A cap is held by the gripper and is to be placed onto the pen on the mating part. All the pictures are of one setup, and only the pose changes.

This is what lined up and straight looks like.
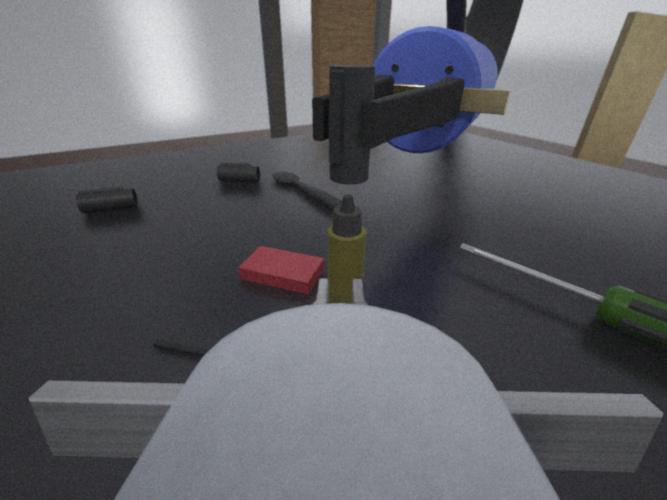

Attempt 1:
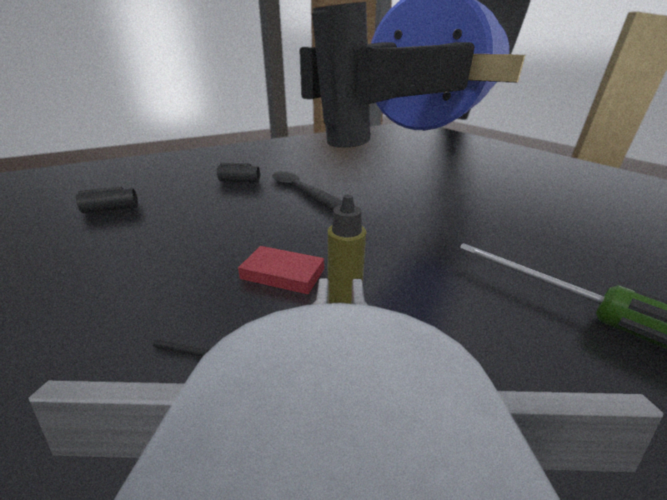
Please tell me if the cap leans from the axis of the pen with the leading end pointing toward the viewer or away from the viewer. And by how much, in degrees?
Away, 3.6°
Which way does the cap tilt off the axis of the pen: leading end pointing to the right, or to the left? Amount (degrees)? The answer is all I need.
Right, 5.8°
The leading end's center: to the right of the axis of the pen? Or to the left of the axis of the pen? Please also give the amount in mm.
Left, 0.5 mm
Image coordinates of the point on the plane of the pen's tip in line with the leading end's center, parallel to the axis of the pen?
[346, 201]

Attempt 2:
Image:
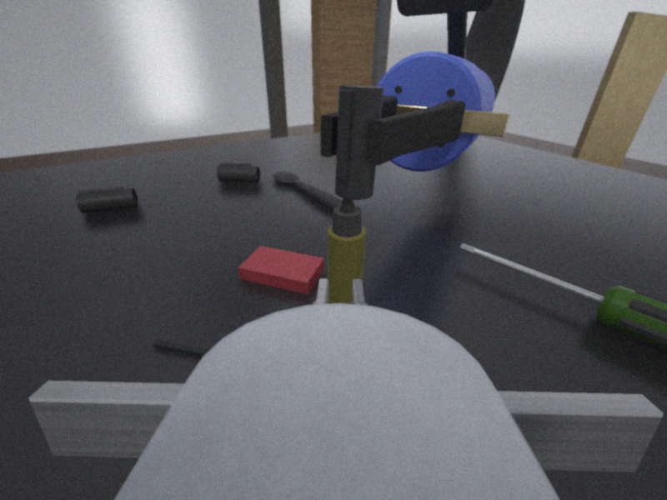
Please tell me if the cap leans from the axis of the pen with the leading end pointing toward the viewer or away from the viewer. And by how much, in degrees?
Toward, 3.1°
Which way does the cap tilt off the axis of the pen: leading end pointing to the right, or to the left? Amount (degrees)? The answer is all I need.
Left, 1.6°
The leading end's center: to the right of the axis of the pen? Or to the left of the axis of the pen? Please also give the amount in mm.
Right, 2.7 mm
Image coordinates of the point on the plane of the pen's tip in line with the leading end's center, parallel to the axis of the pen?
[353, 197]
